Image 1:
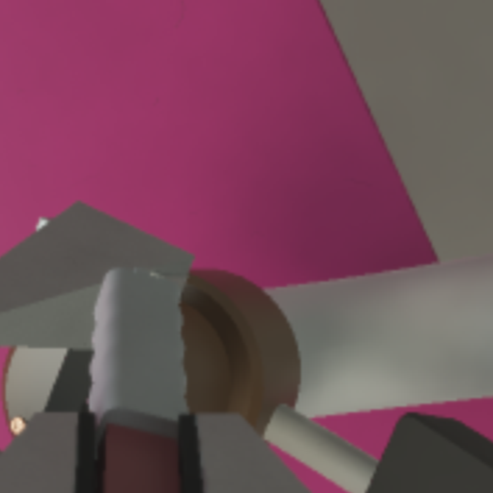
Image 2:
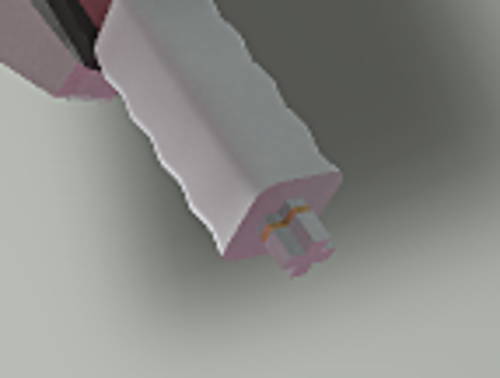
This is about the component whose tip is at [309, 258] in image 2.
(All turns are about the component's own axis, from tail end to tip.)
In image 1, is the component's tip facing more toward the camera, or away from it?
away

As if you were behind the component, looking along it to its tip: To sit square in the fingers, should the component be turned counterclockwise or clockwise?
counterclockwise

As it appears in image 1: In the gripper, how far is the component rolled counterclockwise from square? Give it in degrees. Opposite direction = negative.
-16

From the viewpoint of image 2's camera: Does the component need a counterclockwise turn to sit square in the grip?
no
